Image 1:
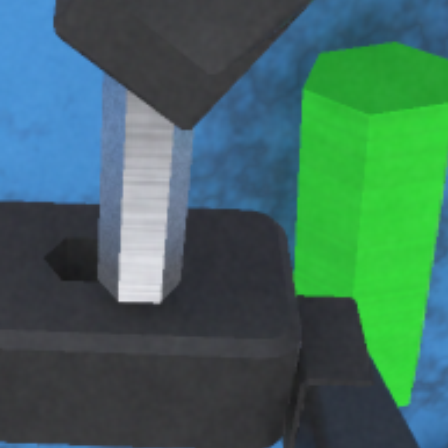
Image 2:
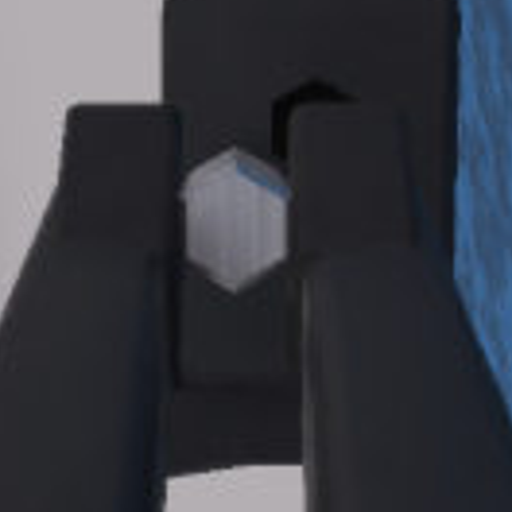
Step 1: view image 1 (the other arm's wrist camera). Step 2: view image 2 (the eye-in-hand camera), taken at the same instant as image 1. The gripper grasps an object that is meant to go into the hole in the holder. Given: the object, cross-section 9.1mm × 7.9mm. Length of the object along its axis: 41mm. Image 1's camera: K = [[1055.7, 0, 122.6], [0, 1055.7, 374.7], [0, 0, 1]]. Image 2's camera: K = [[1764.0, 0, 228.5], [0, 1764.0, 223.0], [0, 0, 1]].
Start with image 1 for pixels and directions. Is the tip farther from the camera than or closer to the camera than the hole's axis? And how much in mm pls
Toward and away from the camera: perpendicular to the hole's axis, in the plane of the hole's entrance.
8 mm closer

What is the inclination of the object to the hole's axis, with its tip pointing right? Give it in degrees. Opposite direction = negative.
0
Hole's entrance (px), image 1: (85,259)
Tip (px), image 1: (138,284)
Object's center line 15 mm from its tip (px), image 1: (145,164)
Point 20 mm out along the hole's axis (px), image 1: (86,103)
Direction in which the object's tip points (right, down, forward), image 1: [-0.04, 0.75, 0.66]
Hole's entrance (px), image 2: (317,128)
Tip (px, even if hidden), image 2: (235,195)
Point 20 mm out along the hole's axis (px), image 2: (325,131)
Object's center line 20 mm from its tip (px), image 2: (235,209)
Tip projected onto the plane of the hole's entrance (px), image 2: (235,194)
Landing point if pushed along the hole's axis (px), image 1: (138,301)
